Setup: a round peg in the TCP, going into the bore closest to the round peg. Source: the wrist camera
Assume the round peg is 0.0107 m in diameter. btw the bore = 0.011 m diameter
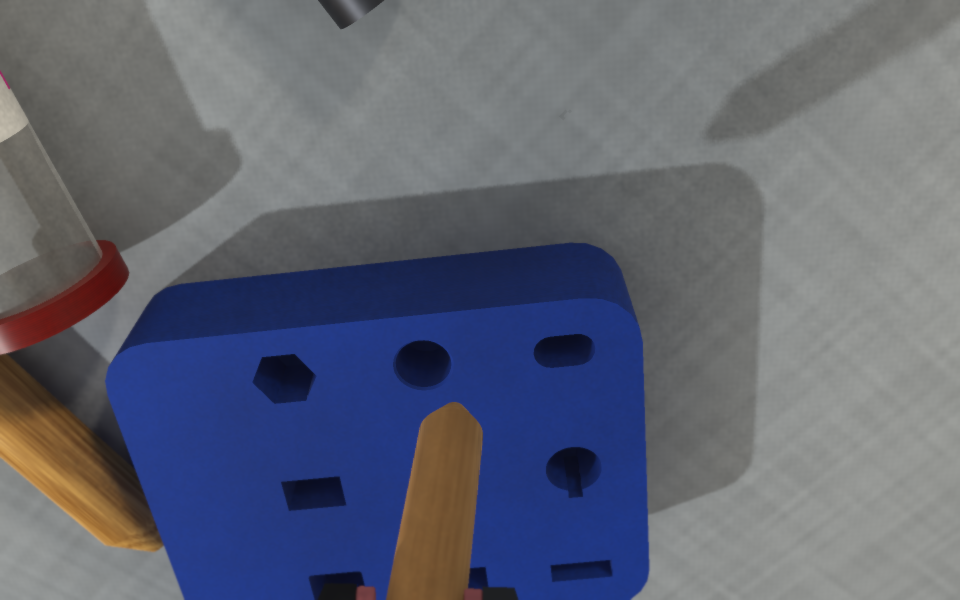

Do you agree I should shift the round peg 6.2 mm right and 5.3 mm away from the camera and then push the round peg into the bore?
No. That move goes the wrong way. Swing the round peg's tail end 4° right and 2° toward the camera, pivoting on its leading end. Shift the round peg 6.2 mm left and 5.3 mm away from the camera. Then guide it straight in.
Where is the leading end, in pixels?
(454, 410)
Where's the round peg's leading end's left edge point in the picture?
(444, 409)
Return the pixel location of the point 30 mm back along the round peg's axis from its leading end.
(435, 537)
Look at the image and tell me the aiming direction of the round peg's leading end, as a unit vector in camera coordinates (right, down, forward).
[0.07, -0.51, 0.86]
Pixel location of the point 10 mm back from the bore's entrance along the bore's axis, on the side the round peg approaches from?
(421, 394)
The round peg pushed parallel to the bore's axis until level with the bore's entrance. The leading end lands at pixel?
(456, 344)
